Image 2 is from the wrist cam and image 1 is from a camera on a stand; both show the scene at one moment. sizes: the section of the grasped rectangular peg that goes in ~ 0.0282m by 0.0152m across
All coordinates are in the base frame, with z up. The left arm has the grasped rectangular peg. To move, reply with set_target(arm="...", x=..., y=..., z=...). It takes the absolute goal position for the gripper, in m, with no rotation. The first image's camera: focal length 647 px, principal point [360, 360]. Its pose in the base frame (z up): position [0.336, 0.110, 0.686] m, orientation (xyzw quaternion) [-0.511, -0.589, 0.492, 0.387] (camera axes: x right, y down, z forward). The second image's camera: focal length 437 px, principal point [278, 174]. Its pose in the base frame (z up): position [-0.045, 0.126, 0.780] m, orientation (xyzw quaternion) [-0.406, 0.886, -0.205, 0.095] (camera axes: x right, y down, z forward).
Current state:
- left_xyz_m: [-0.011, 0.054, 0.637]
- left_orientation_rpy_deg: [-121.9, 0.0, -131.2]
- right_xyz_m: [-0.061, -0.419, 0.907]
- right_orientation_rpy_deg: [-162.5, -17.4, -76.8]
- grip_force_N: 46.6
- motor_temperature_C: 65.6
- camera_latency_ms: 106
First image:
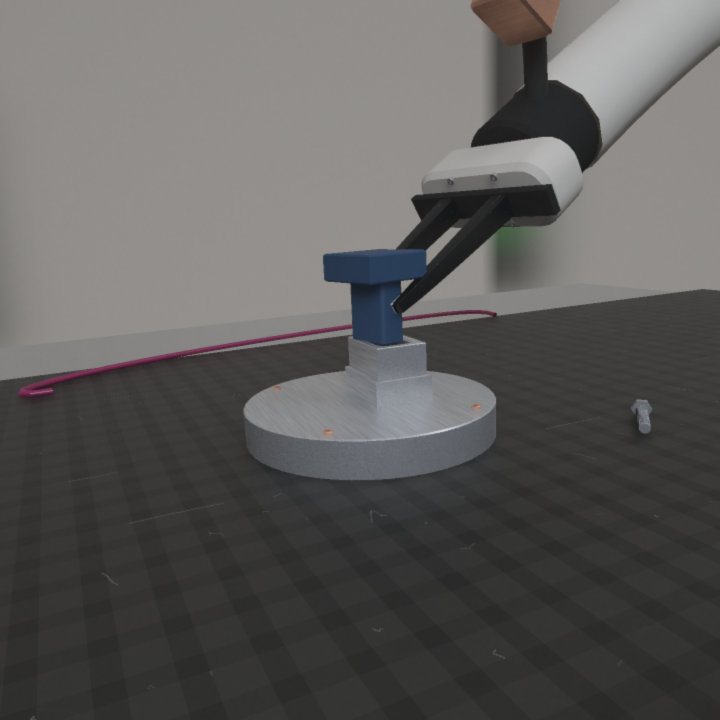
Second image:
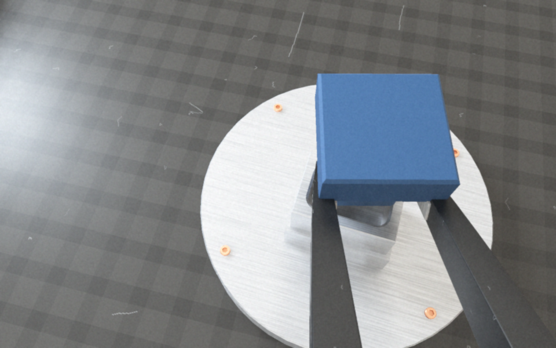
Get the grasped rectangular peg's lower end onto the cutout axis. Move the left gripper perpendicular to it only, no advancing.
set_target(arm="left", x=-0.011, y=0.058, z=0.637)
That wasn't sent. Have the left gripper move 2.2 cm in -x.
set_target(arm="left", x=-0.033, y=0.054, z=0.637)
